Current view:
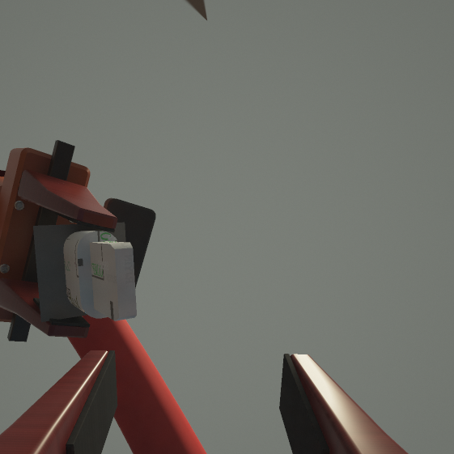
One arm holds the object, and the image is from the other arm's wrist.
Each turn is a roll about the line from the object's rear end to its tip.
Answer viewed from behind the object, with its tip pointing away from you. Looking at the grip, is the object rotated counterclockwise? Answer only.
No

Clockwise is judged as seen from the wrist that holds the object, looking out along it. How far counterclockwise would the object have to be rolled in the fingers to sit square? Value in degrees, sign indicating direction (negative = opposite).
+16.2
